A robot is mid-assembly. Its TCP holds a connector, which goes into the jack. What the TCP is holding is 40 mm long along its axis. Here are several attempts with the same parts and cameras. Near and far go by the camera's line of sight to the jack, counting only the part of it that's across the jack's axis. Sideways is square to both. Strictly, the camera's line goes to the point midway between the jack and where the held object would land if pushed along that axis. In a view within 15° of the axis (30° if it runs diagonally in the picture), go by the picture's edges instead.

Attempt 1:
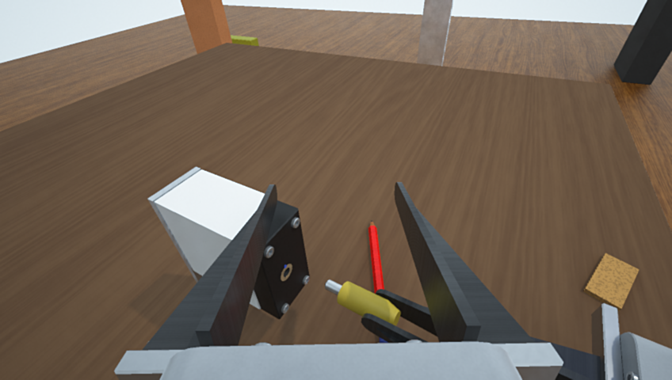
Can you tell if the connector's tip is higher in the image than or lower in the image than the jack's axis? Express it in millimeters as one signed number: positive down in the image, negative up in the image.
-4
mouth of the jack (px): (286, 272)
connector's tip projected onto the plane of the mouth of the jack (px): (288, 265)

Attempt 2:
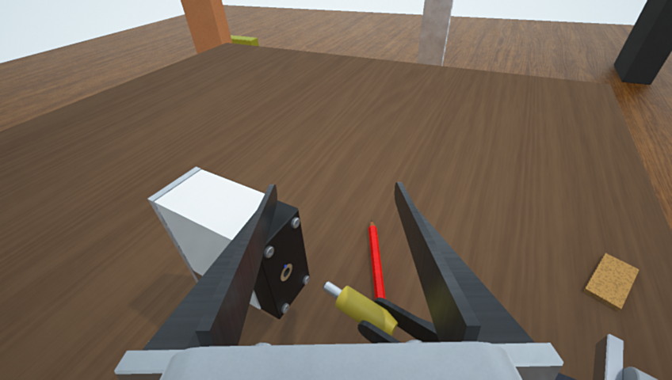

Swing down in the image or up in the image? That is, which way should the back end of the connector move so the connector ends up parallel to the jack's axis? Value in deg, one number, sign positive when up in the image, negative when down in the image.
6

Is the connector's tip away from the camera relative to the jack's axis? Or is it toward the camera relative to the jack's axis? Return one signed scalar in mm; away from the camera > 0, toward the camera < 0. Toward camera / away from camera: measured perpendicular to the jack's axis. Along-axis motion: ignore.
-3

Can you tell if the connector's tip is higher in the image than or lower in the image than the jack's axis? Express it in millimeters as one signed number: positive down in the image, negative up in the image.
-3
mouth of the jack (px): (286, 272)
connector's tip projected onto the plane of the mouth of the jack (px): (286, 266)

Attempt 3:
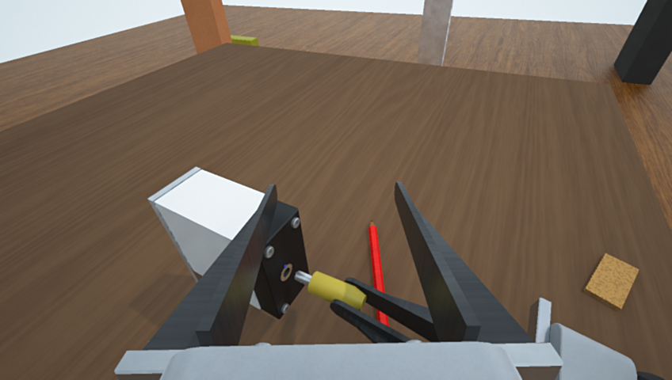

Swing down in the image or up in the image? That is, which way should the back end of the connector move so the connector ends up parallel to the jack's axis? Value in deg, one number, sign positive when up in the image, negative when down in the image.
-3

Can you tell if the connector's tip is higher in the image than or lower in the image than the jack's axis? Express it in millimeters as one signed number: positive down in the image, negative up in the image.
-1
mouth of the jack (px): (286, 272)
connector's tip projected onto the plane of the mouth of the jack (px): (287, 270)

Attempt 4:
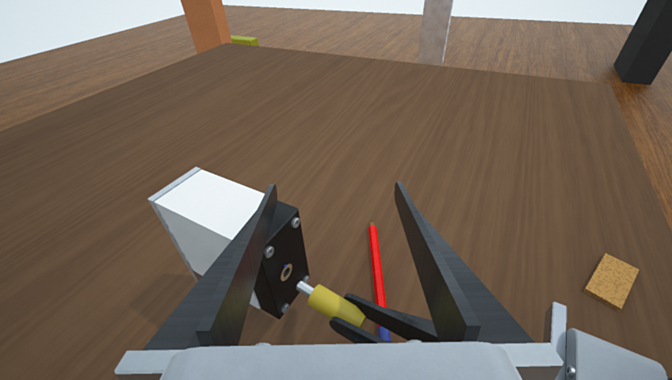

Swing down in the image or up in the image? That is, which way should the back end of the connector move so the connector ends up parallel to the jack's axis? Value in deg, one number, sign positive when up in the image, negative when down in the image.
4

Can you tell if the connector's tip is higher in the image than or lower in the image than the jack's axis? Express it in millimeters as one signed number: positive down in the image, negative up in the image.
3
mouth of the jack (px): (286, 272)
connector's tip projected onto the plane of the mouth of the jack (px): (284, 277)

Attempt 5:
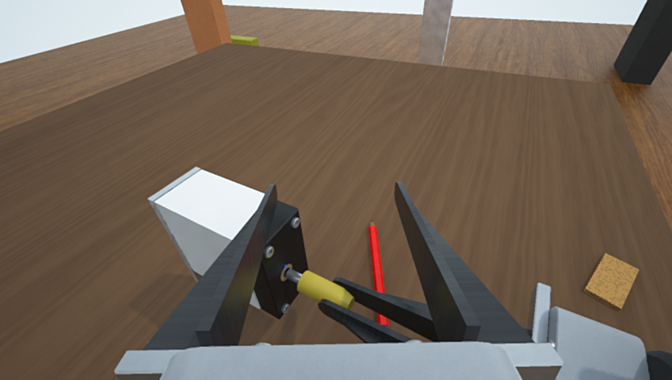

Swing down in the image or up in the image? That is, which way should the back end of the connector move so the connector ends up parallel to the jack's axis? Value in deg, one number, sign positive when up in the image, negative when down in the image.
0

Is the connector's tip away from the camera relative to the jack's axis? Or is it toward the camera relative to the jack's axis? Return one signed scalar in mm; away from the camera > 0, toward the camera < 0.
0

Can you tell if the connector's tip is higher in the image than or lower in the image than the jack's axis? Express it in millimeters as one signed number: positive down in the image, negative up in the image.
0
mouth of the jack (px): (286, 272)
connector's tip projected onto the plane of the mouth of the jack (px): (286, 272)
